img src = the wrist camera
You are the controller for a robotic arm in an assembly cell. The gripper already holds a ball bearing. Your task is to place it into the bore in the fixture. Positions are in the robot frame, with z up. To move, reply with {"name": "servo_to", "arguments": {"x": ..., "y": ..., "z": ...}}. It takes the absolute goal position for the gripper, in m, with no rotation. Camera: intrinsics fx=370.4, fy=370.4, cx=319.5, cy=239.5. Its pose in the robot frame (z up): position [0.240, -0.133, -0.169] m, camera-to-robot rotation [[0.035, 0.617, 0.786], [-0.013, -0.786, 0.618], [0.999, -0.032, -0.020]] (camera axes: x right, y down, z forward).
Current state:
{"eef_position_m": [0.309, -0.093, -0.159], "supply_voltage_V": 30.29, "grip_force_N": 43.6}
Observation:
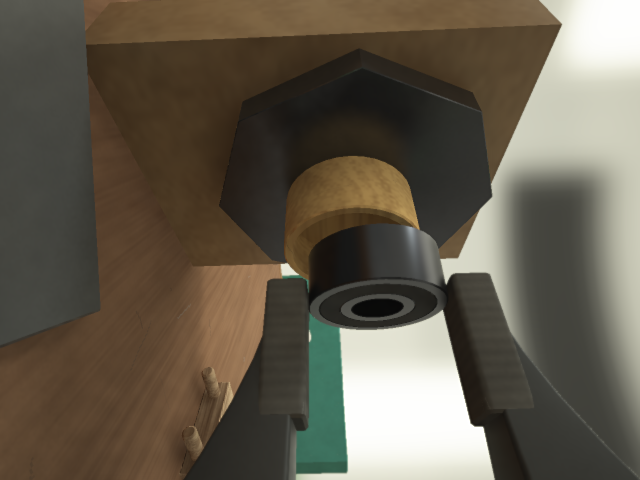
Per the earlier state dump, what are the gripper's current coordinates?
[0.309, -0.093, -0.159]

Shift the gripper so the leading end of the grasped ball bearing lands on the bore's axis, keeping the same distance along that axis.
{"name": "servo_to", "arguments": {"x": 0.313, "y": -0.093, "z": -0.163}}

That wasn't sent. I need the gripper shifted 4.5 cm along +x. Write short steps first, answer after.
Now at [0.309, -0.093, -0.159]
Move by [0.045, 0.000, 0.000]
x: 0.309 + 0.045 = 0.354
y: -0.093 + 0.000 = -0.093
z: -0.159 + 0.000 = -0.159
=> {"name": "servo_to", "arguments": {"x": 0.354, "y": -0.093, "z": -0.159}}
